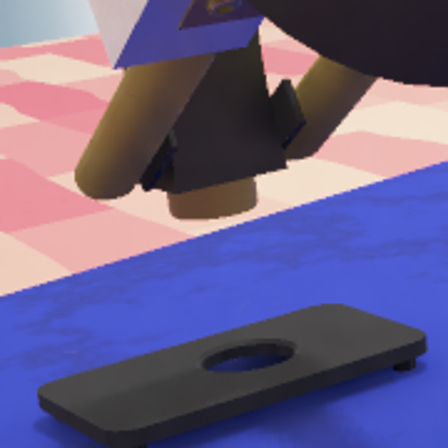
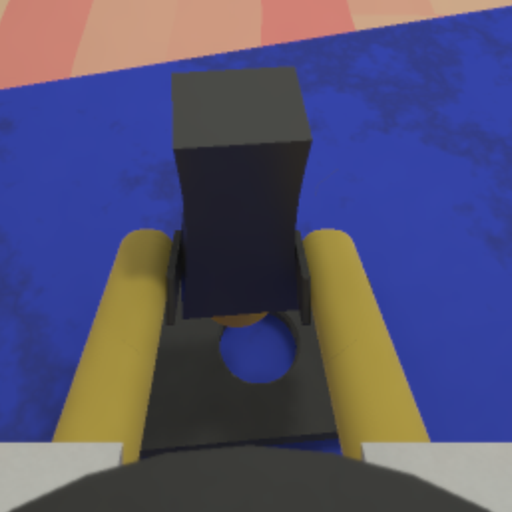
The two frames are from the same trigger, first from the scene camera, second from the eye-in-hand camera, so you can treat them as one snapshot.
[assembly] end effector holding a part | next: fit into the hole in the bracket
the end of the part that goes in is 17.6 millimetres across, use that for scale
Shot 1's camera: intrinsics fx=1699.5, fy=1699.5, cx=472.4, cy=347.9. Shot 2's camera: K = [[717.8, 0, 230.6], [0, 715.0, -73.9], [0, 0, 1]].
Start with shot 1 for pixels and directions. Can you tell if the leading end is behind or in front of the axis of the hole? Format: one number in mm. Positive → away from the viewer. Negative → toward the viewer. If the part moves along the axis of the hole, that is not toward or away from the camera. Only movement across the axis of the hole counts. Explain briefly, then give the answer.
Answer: Shot 1: leading end at (214, 209), hole at (247, 354)
Shot 2: leading end at (236, 291), hole at (258, 341)
Let g be the gap along the axis, d the offset away from shot 1's camera, and s the offset to the right in shot 1
s ≈ -2.4 mm
In shot 1 it looks 29.3 mm out along the axis: 0.95 g + 0.3 d = 29.3
In shot 2 it looks 9.5 mm out along the axis: 0.49 g + 0.83 d - 0.27 s = 9.5
Solving: g = 33.8 mm, d = -9.3 mm
Answer: -9.3
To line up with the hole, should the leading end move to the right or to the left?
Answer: Right
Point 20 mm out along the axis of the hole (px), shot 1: (234, 262)
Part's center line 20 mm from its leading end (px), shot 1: (199, 109)
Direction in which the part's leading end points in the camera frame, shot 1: [0.10, 0.95, 0.30]
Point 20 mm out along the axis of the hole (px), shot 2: (259, 294)
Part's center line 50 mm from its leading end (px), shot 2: (237, 131)
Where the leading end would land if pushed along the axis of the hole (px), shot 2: (236, 372)
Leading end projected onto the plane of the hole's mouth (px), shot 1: (238, 370)
